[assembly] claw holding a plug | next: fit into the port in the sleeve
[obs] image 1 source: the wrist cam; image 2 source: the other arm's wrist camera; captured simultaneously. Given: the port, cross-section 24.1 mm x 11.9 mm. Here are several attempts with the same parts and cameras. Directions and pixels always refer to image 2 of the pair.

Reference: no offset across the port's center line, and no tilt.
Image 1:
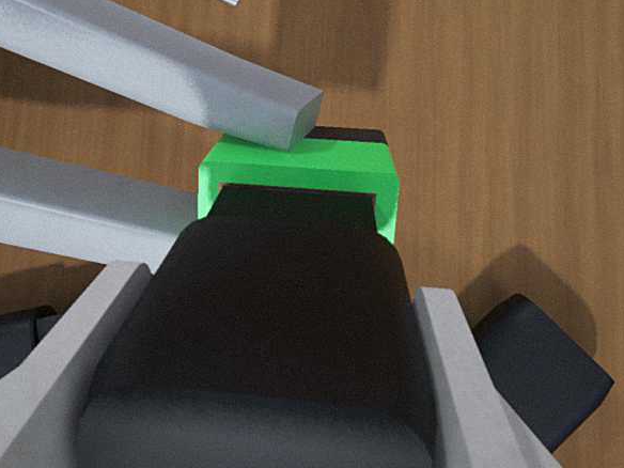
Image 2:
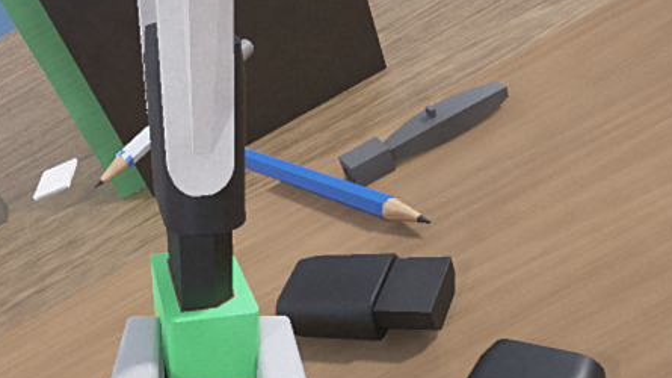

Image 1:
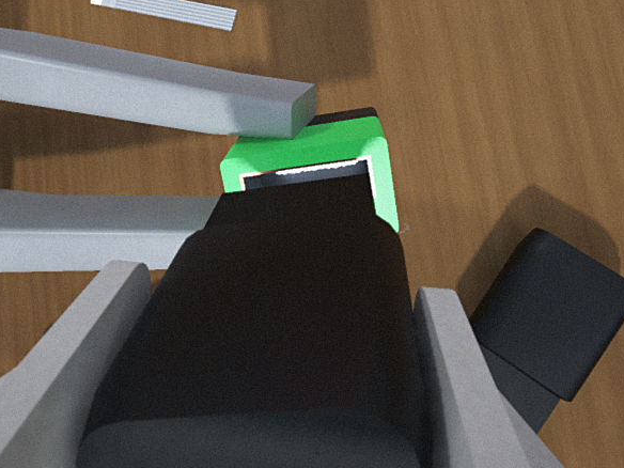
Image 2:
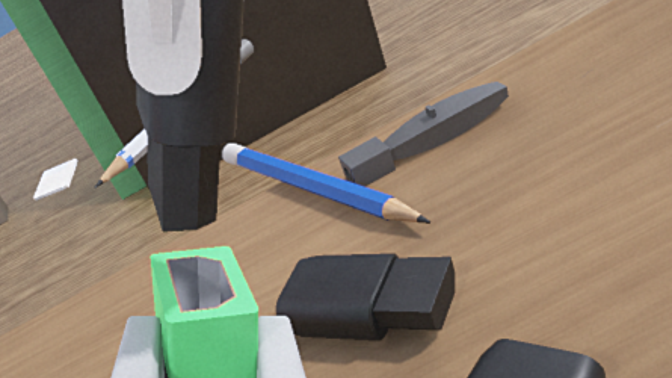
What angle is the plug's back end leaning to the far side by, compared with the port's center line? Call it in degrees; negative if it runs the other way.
-2

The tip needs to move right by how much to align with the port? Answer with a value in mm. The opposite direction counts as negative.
+3

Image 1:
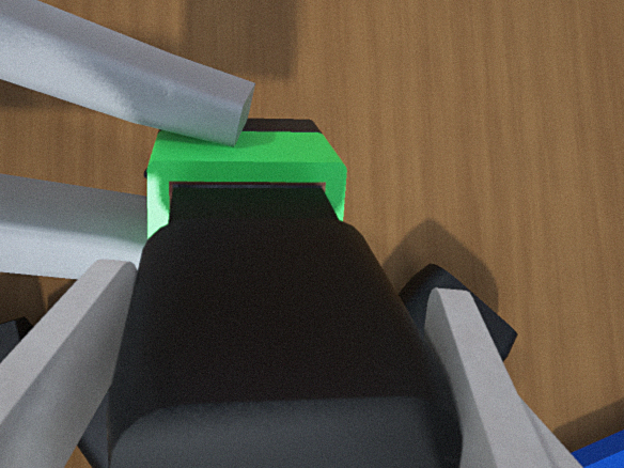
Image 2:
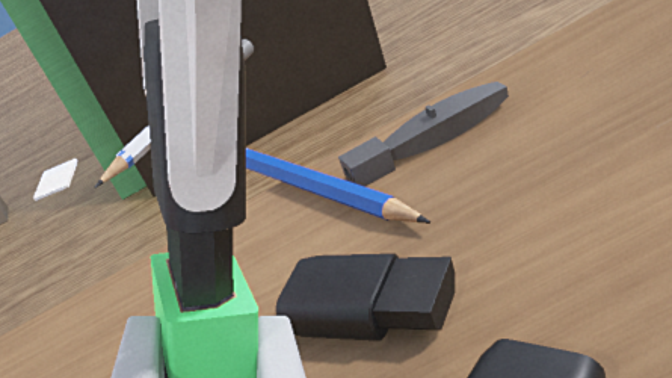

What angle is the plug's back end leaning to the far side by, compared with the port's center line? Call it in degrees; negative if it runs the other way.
0

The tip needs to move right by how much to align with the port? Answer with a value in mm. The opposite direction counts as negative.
0

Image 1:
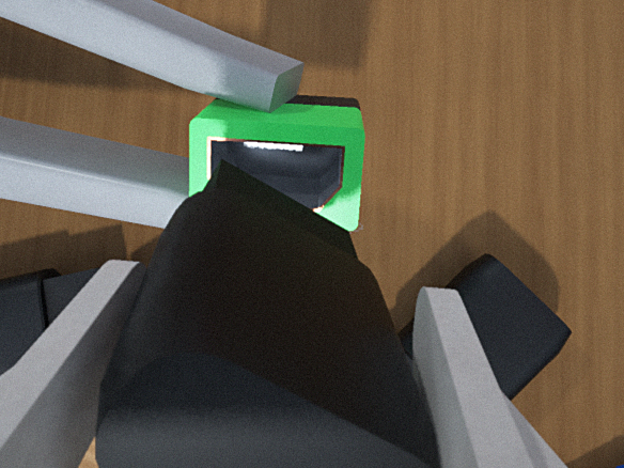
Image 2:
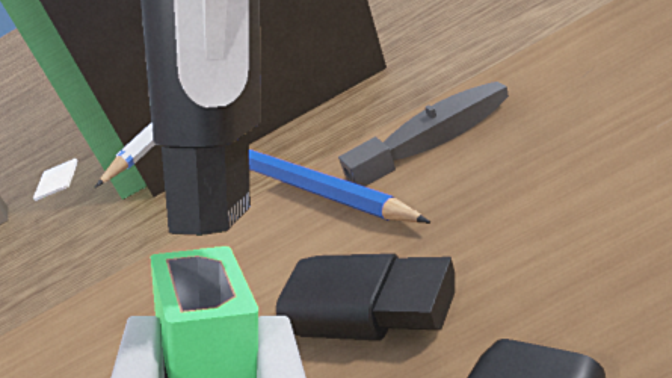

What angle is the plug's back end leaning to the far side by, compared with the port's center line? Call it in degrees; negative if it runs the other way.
+7

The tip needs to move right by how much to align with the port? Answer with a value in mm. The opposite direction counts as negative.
-3
